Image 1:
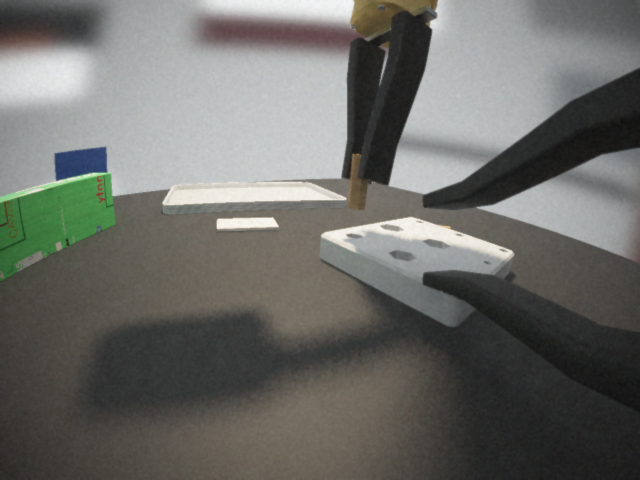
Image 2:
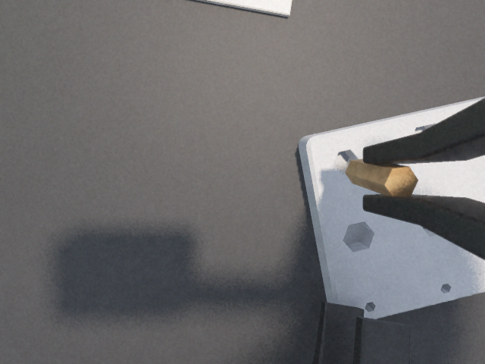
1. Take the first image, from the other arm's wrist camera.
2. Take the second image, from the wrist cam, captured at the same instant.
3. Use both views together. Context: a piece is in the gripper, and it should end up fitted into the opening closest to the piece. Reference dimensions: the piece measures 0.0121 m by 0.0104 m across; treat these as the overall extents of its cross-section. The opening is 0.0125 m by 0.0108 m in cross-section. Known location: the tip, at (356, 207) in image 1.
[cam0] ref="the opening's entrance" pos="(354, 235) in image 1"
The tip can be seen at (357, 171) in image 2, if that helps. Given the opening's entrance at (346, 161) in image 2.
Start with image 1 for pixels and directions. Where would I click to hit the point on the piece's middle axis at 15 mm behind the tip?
(358, 185)
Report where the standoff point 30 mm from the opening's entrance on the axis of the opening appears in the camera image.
(359, 191)
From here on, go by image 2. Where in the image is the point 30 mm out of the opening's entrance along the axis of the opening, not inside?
(375, 167)
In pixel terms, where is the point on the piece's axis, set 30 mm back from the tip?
(394, 180)
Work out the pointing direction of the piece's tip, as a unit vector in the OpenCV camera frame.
[-0.08, -0.14, 0.99]
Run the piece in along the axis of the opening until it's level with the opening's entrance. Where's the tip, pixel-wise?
(340, 166)
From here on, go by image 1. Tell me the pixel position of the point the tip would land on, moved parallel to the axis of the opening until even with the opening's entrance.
(352, 237)
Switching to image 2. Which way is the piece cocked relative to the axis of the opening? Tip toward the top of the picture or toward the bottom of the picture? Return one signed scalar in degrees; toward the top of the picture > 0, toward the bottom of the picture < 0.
0
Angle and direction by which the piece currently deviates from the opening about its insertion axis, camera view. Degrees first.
5° clockwise
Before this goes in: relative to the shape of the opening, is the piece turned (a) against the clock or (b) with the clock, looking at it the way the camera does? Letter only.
b
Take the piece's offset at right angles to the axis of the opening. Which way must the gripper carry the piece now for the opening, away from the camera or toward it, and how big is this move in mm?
Away from the camera, 2 mm.
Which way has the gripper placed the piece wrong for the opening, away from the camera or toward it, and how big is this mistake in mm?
Toward the camera, 2 mm.
